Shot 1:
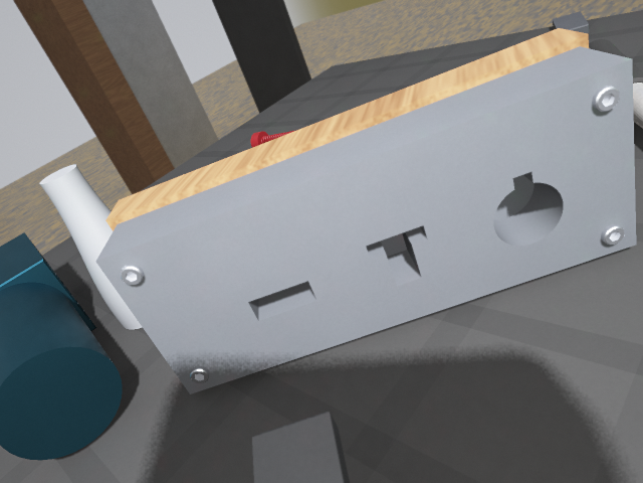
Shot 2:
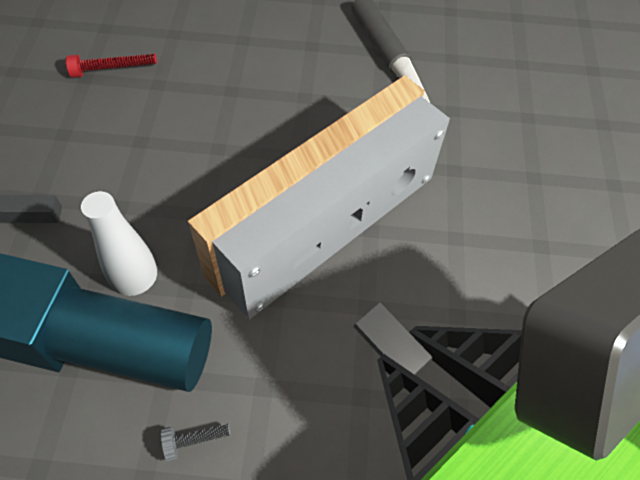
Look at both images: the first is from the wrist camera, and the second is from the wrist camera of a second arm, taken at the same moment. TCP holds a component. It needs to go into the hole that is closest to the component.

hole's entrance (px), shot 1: (282, 301)
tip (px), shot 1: (295, 429)
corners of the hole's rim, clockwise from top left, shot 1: (248, 302), (308, 280), (317, 300), (258, 321)
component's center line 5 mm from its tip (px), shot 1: (298, 457)
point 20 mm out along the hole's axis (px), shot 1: (286, 363)
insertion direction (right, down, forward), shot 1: [-0.07, -0.49, 0.87]
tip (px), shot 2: (365, 313)
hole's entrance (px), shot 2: (307, 255)
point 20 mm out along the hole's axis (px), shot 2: (340, 288)
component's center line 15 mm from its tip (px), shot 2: (392, 342)
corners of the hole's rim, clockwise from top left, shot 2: (294, 262), (320, 241), (320, 248), (294, 269)
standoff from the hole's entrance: 34.4 mm
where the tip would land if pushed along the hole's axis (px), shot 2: (308, 256)
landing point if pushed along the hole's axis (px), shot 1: (286, 304)
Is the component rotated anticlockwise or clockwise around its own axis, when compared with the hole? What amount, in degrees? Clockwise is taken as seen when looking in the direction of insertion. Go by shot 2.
0.5° clockwise
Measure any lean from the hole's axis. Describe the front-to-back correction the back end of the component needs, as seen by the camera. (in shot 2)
Leaning toward the camera
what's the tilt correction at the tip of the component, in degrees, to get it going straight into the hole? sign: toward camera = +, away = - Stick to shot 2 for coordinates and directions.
-7.4°
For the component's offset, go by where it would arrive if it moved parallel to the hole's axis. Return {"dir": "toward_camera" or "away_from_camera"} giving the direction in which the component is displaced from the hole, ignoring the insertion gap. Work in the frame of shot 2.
{"dir": "away_from_camera"}
